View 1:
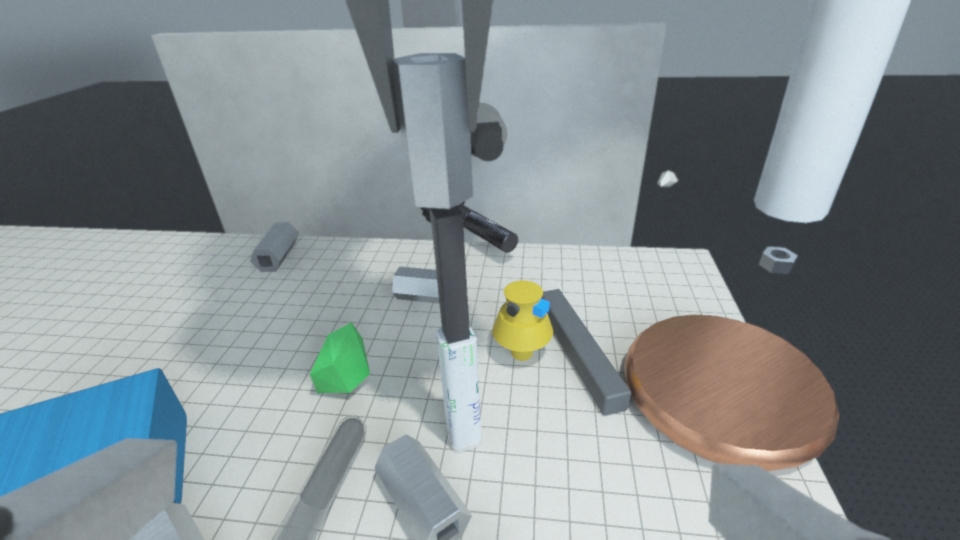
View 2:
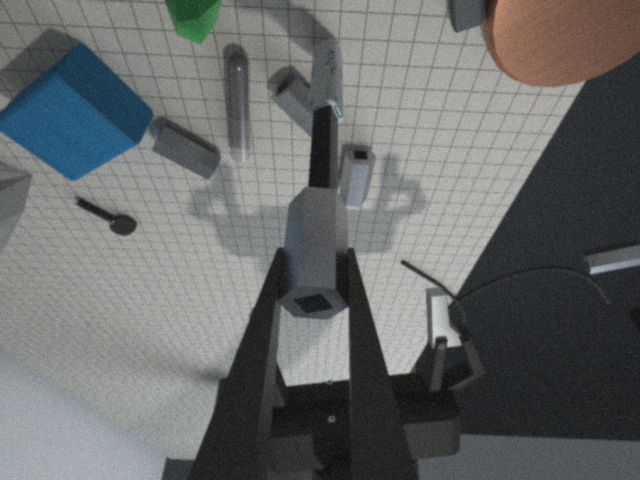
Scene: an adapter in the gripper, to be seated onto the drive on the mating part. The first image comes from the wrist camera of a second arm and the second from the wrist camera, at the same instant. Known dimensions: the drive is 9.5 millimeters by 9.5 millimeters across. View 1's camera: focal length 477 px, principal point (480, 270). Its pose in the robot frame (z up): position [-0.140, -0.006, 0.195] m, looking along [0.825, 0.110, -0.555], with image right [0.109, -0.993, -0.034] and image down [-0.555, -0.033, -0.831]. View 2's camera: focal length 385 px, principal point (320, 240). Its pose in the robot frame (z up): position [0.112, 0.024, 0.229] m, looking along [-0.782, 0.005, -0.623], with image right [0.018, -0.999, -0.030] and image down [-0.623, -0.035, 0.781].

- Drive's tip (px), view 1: (445, 210)
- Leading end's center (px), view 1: (440, 195)
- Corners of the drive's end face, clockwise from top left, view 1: (429, 207), (455, 202), (463, 214), (435, 219)
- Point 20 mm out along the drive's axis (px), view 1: (441, 154)
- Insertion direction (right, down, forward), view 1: [0.03, 0.83, 0.55]
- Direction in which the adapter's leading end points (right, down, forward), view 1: [0.04, 0.84, 0.54]
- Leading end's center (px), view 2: (318, 205)
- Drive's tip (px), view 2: (322, 197)
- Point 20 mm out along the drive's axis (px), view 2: (321, 237)
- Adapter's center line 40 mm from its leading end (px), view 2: (313, 296)
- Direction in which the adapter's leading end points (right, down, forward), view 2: [0.03, -0.77, 0.63]
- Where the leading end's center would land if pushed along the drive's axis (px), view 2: (318, 196)
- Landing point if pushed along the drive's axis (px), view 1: (441, 209)

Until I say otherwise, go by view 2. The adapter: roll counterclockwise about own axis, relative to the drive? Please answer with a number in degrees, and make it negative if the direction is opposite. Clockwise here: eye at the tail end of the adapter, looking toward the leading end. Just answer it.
0

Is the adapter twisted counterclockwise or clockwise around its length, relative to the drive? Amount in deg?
0 degrees

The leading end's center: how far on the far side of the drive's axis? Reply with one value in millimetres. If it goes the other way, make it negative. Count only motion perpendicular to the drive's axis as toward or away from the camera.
-0.7

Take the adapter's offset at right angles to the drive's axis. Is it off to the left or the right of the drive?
left

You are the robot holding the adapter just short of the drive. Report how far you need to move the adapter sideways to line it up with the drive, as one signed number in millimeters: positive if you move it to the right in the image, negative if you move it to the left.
+1.6 mm
